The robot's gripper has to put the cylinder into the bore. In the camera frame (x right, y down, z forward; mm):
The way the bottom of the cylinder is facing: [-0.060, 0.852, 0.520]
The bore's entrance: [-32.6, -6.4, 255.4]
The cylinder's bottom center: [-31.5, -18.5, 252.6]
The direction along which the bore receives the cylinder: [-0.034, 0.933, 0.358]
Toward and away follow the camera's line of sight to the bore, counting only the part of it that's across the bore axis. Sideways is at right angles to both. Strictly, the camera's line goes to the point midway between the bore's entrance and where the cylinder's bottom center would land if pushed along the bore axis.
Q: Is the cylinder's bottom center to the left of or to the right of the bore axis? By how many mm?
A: 1 mm right

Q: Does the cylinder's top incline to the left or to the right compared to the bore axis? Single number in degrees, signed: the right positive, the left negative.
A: 0

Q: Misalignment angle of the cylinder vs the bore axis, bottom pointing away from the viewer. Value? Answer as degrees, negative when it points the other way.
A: 11

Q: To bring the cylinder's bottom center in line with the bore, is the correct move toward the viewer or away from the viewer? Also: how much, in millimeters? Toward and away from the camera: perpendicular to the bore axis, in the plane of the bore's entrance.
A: 2 mm toward
